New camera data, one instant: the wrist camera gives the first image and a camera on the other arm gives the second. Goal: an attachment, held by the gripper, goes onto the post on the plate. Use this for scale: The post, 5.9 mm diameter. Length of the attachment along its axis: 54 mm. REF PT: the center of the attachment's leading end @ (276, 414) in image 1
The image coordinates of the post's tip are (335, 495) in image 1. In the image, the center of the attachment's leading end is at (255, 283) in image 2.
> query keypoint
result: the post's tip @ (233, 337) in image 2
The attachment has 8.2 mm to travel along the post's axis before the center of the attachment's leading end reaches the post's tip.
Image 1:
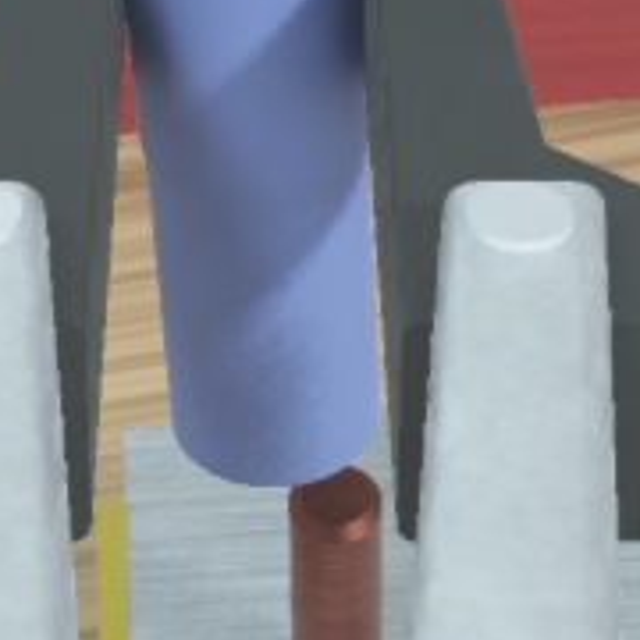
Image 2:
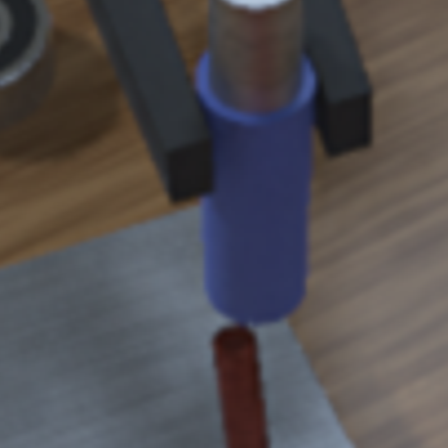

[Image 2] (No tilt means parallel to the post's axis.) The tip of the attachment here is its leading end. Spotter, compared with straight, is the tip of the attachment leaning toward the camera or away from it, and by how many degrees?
Away from the camera, 9°

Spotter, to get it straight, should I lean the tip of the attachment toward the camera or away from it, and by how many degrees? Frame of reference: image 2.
Toward the camera, 9°

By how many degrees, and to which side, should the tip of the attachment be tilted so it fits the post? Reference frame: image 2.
4° to the right

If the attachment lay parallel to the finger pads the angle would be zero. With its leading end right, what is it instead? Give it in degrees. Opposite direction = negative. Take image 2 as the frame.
-3

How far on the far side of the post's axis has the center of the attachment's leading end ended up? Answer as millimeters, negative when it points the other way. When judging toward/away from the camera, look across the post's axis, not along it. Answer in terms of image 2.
0.5
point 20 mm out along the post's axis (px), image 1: (333, 293)
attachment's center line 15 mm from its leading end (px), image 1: (262, 223)
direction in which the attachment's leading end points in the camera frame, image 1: [0.06, 0.84, 0.53]
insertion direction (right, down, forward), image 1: [0.03, 0.74, 0.67]
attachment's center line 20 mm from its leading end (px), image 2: (255, 180)
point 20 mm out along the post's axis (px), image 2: (218, 219)
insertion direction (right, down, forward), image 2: [0.09, 0.83, 0.55]
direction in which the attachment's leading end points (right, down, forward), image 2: [0.01, 0.74, 0.67]
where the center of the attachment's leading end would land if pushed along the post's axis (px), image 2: (261, 330)
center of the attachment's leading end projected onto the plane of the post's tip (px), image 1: (278, 494)
